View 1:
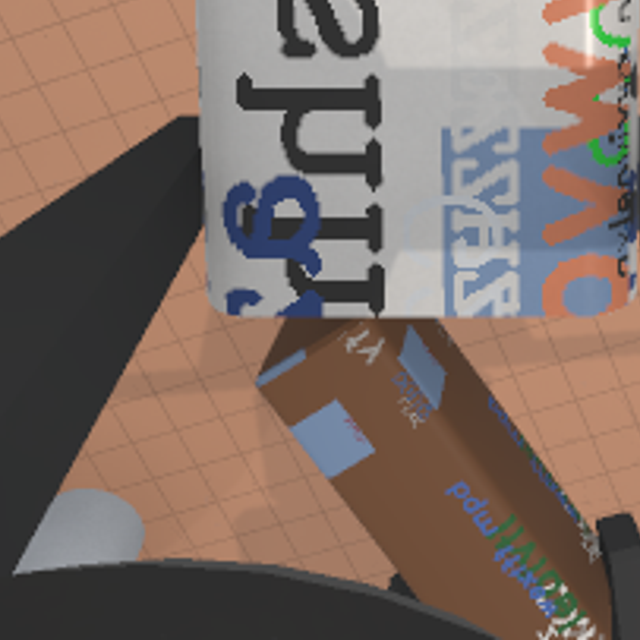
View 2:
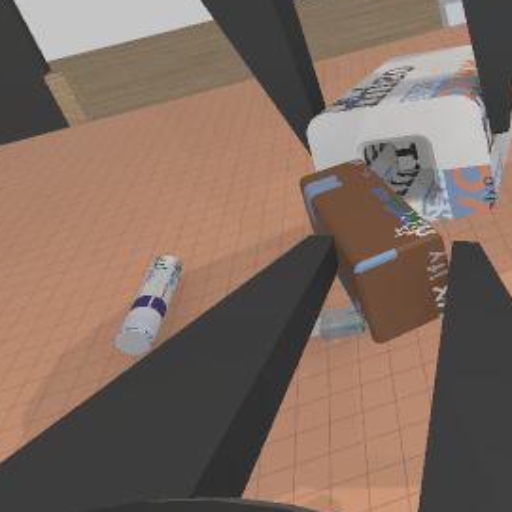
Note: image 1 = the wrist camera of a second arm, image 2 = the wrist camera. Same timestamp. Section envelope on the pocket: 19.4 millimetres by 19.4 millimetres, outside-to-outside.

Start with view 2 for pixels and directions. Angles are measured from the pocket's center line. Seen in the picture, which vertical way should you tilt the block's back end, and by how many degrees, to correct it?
Down, 4°

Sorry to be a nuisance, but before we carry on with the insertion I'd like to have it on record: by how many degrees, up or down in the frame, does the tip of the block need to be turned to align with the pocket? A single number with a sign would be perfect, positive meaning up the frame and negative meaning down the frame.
+4°

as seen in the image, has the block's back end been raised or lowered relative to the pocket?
it's been raised.

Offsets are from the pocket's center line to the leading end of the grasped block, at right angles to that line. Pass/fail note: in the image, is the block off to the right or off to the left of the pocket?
Off to the left

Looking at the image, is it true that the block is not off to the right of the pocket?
Yes

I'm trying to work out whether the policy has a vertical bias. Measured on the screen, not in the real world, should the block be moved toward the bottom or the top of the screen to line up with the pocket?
Top

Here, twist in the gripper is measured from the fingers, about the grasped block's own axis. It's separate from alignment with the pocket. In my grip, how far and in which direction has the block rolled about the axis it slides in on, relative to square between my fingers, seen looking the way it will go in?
14° counterclockwise

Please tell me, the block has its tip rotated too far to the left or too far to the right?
Too far to the left.

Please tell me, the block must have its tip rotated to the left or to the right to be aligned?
To the right.
